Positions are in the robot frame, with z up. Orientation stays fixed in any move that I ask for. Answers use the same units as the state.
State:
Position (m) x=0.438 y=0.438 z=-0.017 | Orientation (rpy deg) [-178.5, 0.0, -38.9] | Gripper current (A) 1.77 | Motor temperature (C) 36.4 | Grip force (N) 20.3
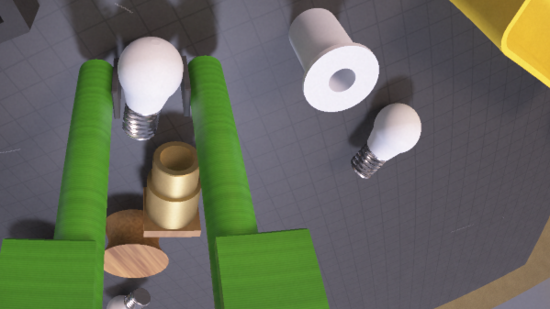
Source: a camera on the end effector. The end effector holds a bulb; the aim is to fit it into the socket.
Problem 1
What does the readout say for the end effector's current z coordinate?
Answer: -0.017

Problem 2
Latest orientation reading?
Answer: [-178.5, 0.0, -38.9]
